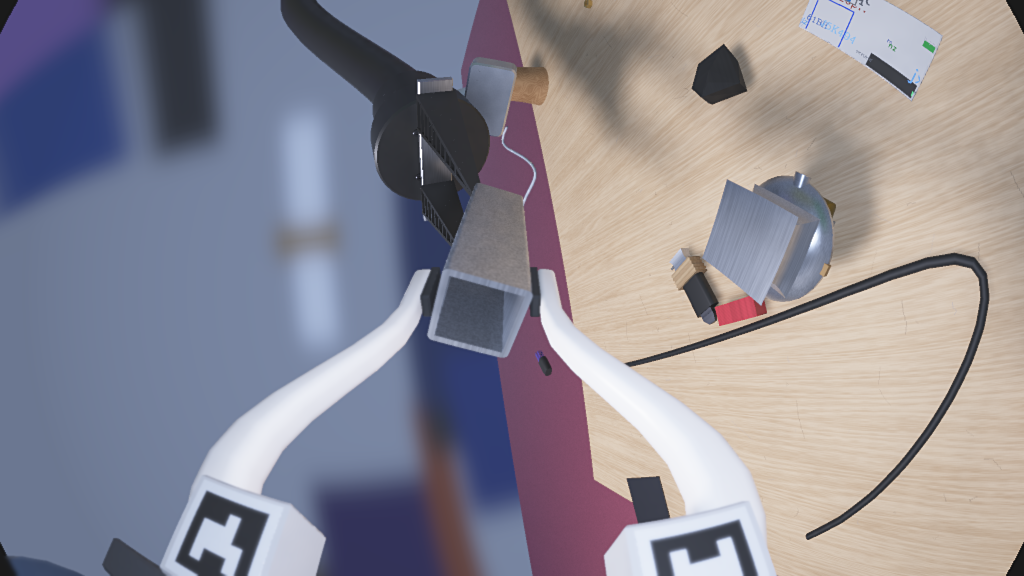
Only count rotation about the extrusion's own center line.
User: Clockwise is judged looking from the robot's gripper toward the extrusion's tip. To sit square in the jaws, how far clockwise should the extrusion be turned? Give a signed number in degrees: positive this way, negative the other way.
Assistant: -18
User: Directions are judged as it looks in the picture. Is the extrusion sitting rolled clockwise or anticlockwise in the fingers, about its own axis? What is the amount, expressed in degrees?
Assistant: clockwise, 18°
